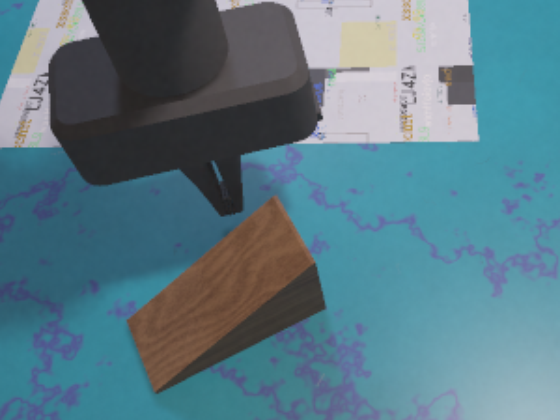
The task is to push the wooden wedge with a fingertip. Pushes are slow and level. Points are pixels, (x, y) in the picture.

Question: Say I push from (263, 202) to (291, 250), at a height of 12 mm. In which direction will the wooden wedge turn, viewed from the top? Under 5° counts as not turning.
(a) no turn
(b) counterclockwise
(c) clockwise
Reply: c
